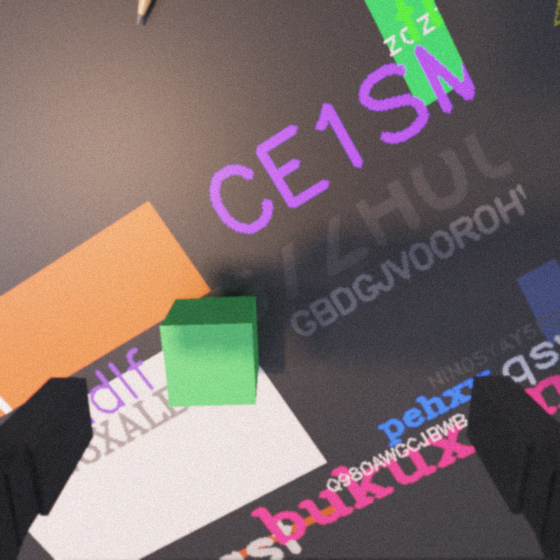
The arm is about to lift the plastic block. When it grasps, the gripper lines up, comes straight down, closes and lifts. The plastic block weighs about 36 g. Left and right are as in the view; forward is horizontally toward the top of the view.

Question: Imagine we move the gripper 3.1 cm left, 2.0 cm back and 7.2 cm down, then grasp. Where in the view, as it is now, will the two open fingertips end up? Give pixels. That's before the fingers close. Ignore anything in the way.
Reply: (81, 355) and (326, 354)

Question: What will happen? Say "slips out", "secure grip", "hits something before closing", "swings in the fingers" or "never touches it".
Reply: secure grip
